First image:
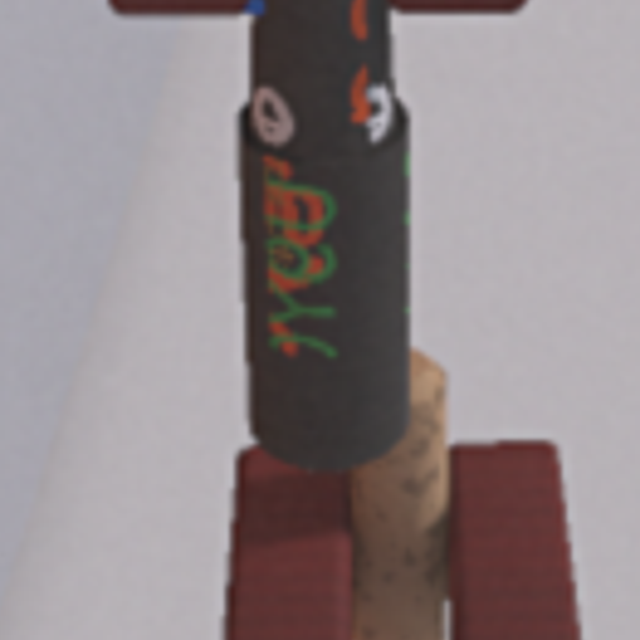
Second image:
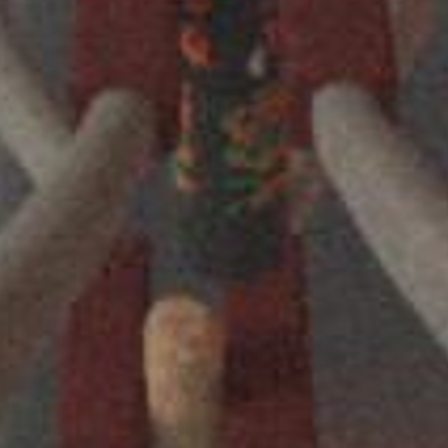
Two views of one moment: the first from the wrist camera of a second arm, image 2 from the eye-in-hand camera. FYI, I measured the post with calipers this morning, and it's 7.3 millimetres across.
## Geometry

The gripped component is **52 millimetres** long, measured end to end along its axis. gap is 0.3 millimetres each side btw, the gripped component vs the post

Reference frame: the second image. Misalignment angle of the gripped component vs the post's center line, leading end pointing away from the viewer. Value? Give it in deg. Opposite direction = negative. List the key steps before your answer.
If it were straight, the gripped component would be seen about 37° from end-on
It's seen about 42° from end-on
Its tail end leans 42 - 37 = 5° away from the viewer, so its leading end points toward the viewer
Answer: -5
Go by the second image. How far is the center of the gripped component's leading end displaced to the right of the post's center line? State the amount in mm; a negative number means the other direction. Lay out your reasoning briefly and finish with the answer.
Leading end at [232, 238], post at [182, 320]
Gap along the axis ≈ 0.6 mm
Pushed straight on, it lands at [232, 242]
Its miss has a component of 51.7 px to the right
Scale that way ≈ 10.38 px/mm
Offset = 51.7 / 10.38 = 5.0 mm
Answer: +5.0
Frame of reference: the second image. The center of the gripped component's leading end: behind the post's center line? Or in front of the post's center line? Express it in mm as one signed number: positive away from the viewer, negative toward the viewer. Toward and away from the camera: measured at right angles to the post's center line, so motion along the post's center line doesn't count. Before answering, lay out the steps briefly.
The second image: leading end at [232, 238], post at [182, 320]
The first image: leading end at [329, 421], post at [397, 363]
Let g be the gap along the axis, d the offset away from the second image's camera, and s the offset to the right in the second image
s ≈ 5.0 mm
In the second image it looks 7.2 mm out along the axis: 0.57 g + 0.82 d - 0.02 s = 7.2
In the first image it looks -4.0 mm out along the axis: 0.85 g - 0.53 d - 0.01 s = -4.0
Solving: g = 0.6 mm, d = 8.5 mm
Answer: +8.5
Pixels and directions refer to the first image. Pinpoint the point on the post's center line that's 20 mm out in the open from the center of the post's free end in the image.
[395, 118]
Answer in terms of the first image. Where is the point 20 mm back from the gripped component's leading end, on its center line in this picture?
[324, 178]
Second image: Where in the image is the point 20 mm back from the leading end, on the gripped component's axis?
[229, 87]
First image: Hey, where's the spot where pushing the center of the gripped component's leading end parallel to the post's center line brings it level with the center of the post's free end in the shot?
[329, 429]
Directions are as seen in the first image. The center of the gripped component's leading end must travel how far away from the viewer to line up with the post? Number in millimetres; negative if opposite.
+8.4
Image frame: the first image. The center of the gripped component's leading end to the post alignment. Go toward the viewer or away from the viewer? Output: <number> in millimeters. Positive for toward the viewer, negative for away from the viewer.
-8.4
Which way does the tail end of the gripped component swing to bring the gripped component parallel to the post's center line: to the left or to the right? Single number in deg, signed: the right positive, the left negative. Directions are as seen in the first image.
0
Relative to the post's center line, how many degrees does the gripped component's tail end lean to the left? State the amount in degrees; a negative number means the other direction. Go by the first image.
0
